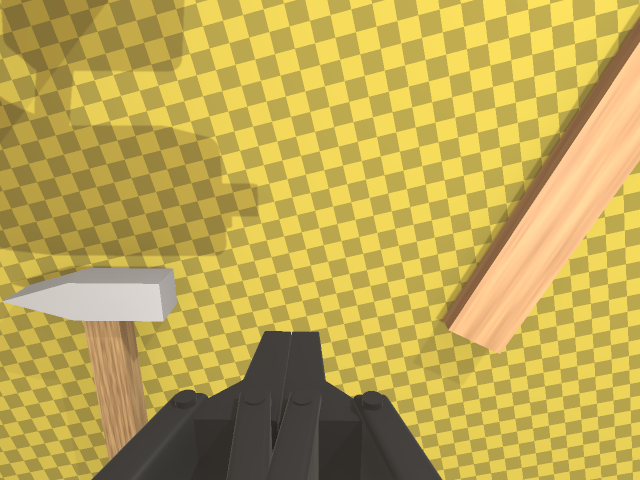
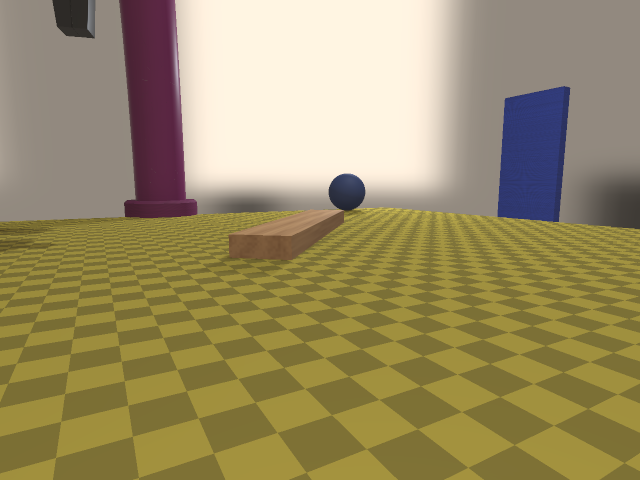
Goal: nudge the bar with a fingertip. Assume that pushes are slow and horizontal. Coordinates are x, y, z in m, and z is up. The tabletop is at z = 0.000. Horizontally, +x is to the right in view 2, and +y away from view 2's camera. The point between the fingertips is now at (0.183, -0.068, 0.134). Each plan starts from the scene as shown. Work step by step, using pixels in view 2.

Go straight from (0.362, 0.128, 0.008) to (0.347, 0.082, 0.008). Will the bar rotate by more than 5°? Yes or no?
Center of mass: (303, 226)
Path: (346, 213) to (333, 216)
The line of the push goes through the center of mass.
That leaves almost no lever to turn it.
Answer: No

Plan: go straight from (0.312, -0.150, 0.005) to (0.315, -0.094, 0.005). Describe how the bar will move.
Center of mass: (303, 226)
Path: (274, 265) to (290, 246)
Looking along the push, its line passes 0.001 m right of the center of mass.
That leaves almost no lever to turn it.
Answer: It slides along with almost no turn.
